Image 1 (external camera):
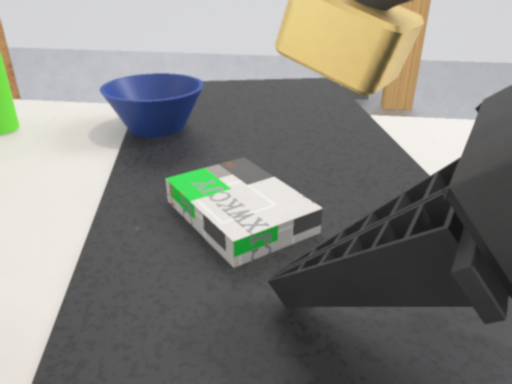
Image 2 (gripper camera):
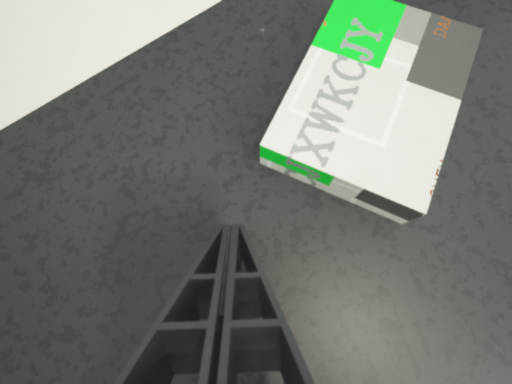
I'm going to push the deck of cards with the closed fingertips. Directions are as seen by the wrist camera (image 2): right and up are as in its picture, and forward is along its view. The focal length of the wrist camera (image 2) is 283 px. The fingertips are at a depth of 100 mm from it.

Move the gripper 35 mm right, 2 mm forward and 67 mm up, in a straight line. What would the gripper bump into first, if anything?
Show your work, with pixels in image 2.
Path of the gripper's tip: (233, 240) to (331, 53)
Height above the table: 7 mm to 24 mm
After 31 mm, a finger hits the deck of cards at (285, 155).
Answer: The deck of cards
